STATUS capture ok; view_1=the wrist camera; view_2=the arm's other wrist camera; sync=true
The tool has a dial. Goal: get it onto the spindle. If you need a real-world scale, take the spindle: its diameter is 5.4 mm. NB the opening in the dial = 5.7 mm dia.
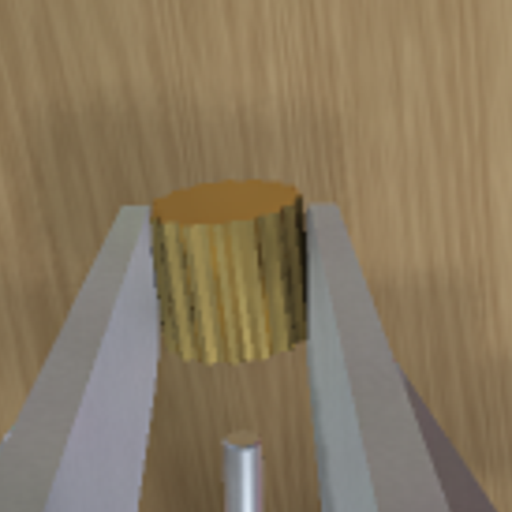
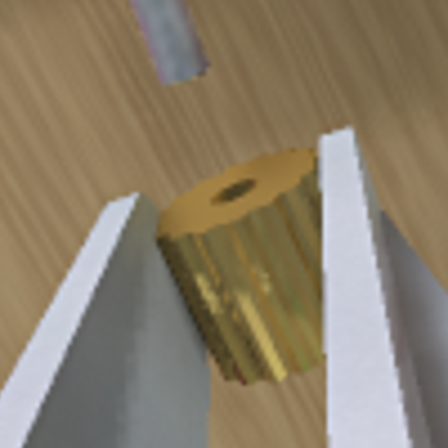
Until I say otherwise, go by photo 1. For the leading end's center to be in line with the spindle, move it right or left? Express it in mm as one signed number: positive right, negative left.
+0.2
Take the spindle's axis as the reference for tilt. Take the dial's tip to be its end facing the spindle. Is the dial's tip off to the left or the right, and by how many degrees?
The right, 6°
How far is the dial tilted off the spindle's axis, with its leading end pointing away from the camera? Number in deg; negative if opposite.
0
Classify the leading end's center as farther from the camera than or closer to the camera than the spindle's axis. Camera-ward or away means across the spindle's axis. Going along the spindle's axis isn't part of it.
Farther
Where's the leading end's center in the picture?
(239, 333)
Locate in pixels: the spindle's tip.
(242, 438)
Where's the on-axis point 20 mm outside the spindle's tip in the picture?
(240, 298)
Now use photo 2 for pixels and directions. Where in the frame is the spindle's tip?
(186, 78)
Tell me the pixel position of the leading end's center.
(233, 191)
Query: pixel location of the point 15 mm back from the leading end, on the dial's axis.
(290, 310)
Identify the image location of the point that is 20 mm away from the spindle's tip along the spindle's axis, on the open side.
(249, 255)
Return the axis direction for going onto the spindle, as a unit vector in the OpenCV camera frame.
[-0.30, -0.88, -0.37]
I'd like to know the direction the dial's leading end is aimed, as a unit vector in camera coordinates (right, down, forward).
[-0.40, -0.84, -0.36]
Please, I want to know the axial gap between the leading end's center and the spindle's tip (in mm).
13.8 mm
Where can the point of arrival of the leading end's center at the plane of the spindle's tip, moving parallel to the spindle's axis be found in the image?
(190, 69)
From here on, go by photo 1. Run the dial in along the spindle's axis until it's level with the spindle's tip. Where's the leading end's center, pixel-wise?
(240, 426)
